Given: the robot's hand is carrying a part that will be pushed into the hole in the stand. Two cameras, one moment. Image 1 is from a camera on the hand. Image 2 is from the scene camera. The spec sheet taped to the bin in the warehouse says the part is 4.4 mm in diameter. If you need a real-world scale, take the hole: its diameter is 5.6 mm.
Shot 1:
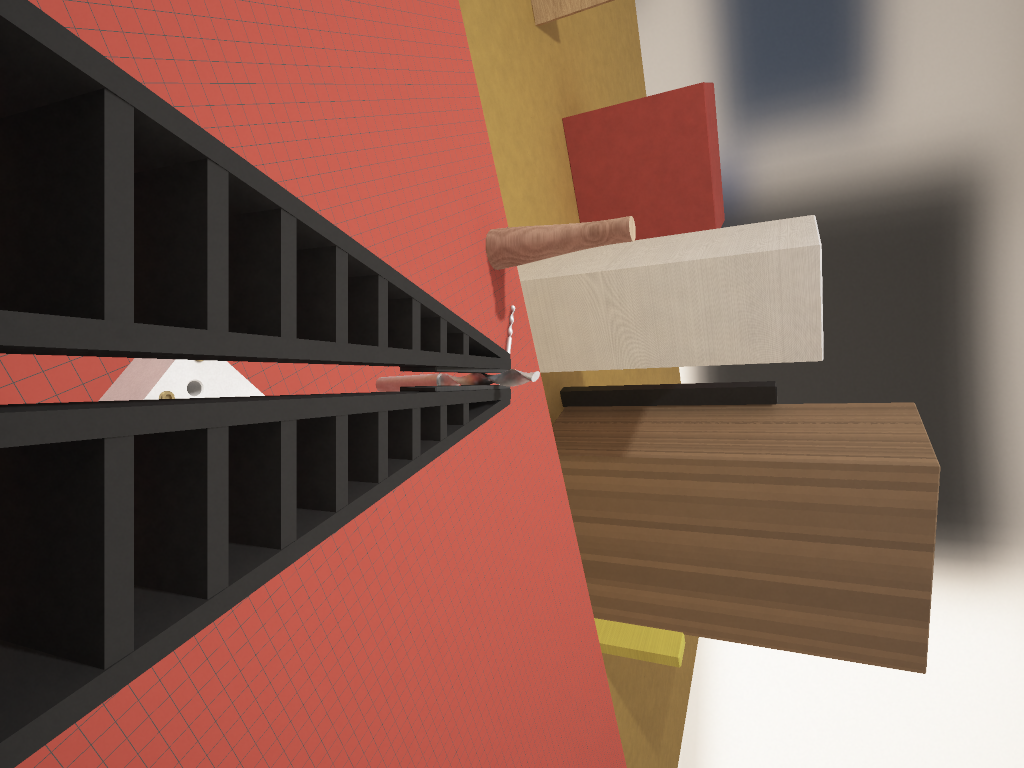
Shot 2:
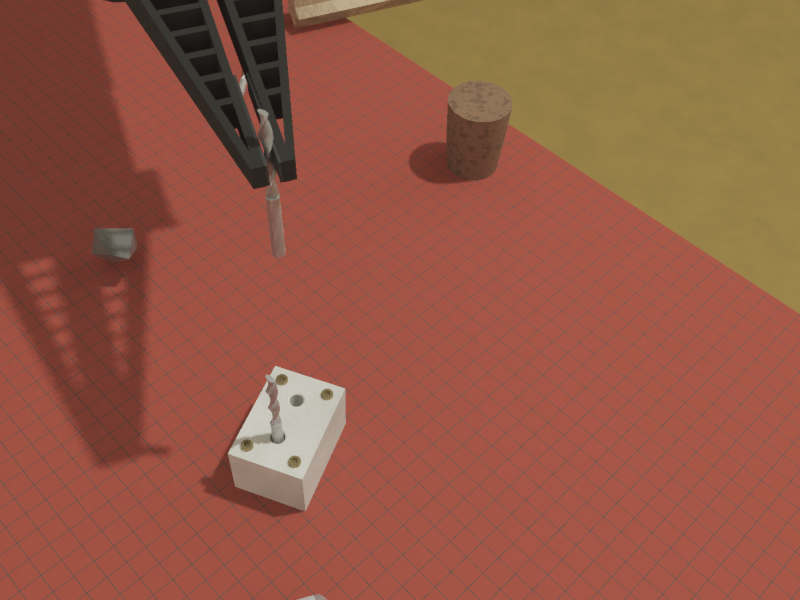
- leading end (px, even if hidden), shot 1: (380, 384)
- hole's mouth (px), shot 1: (195, 388)
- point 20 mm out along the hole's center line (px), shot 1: (232, 387)
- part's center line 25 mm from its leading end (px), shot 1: (446, 381)
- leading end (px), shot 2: (278, 254)
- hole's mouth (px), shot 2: (296, 399)
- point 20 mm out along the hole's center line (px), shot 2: (293, 371)
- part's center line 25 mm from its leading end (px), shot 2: (271, 192)
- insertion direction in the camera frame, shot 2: [-0.03, 0.63, 0.78]
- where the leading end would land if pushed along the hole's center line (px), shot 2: (293, 398)
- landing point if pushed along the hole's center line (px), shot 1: (192, 391)
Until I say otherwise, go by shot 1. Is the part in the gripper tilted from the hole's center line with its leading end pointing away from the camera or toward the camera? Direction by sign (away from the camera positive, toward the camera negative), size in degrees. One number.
6.6
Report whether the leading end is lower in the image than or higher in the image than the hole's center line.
lower
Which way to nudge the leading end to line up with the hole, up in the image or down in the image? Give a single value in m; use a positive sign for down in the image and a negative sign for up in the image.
-0.0010
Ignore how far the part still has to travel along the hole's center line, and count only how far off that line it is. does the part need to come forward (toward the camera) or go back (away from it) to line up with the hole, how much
back, 1.0 mm
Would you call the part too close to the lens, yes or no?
Yes
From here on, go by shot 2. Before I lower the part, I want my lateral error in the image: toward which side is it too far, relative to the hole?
The left.
